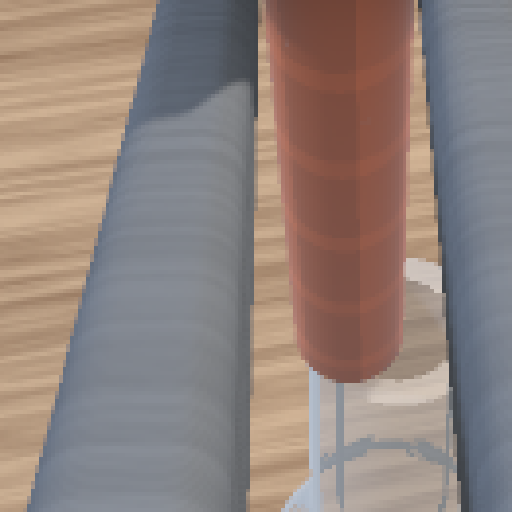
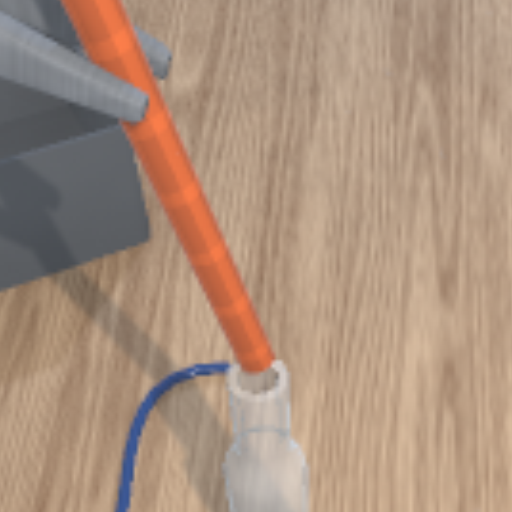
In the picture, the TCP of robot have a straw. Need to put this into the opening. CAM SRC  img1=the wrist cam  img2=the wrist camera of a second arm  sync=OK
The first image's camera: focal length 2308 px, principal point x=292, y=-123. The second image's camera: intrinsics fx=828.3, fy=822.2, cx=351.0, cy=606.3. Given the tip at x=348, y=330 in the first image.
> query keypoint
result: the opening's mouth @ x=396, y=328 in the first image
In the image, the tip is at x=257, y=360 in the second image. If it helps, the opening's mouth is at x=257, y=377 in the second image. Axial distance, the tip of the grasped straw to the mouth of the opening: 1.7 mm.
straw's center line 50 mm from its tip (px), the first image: x=342, y=134
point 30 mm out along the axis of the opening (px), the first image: x=401, y=135
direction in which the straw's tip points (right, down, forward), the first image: [0.03, 0.48, 0.87]
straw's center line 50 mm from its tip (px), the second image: x=186, y=207
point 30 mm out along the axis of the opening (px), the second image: x=250, y=299
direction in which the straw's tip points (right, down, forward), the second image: [0.24, 0.48, 0.84]
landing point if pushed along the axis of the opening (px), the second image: x=257, y=364
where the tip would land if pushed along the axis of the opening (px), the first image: x=348, y=340
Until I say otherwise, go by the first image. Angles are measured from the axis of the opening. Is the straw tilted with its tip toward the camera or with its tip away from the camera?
It's tilted 17° with its tip away from the camera.
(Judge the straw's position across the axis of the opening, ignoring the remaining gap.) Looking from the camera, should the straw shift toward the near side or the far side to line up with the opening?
Far side
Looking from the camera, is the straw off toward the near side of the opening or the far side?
Near side
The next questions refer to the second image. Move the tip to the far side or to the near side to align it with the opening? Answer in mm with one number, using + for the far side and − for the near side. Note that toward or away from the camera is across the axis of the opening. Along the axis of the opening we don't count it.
-4.9
